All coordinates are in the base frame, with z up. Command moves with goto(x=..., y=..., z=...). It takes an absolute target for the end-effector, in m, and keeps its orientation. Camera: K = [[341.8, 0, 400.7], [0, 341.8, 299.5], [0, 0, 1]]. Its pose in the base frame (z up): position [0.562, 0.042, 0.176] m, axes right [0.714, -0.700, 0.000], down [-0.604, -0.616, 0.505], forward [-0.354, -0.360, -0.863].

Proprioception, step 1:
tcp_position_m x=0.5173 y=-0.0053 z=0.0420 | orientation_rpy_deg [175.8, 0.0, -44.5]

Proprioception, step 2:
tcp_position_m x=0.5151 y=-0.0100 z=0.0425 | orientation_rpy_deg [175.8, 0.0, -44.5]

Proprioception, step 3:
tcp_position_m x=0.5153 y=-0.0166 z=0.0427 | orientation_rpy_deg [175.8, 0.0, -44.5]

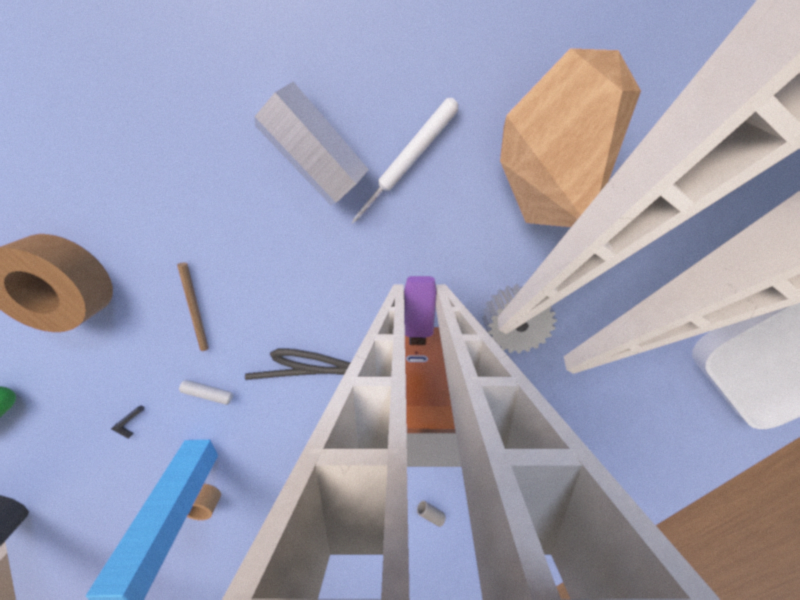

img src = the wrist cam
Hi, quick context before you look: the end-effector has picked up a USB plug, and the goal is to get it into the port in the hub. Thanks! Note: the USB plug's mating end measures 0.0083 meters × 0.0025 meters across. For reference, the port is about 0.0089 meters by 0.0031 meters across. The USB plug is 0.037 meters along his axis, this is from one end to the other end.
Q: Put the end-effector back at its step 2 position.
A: goto(x=0.5151, y=-0.0100, z=0.0425)
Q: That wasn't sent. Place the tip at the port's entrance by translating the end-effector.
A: goto(x=0.5089, y=-0.0230, z=0.0427)
